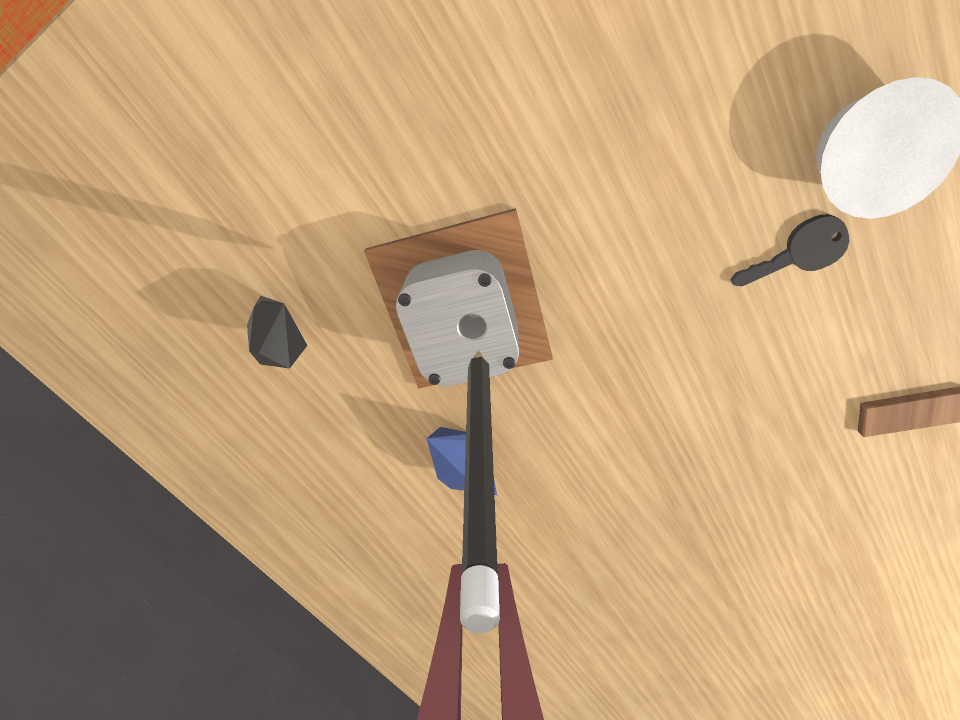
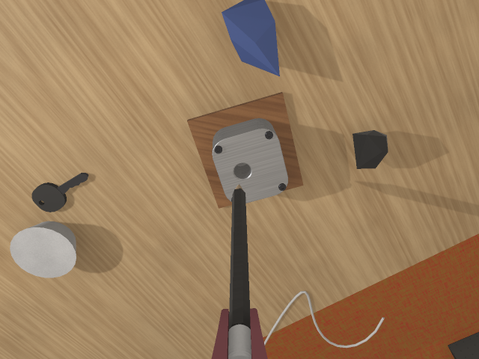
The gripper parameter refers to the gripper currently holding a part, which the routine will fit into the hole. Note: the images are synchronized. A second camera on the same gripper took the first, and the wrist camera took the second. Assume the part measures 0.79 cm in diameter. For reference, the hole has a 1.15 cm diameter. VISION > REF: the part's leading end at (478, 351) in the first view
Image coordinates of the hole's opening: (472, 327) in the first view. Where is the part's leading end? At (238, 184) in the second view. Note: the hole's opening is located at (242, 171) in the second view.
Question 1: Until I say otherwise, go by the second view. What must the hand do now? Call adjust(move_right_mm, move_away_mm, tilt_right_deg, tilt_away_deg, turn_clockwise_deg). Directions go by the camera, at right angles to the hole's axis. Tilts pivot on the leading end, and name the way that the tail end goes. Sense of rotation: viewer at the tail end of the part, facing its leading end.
adjust(3.5, 0.8, 3, -2, 0)
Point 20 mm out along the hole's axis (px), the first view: (469, 350)
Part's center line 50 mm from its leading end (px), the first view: (478, 425)
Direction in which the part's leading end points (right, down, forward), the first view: [0.00, -0.47, 0.88]
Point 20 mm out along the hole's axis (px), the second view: (244, 185)
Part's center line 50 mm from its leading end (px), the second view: (239, 233)
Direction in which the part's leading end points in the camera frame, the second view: [0.00, -0.47, 0.88]
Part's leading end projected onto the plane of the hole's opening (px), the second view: (237, 171)
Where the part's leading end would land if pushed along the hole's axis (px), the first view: (480, 328)
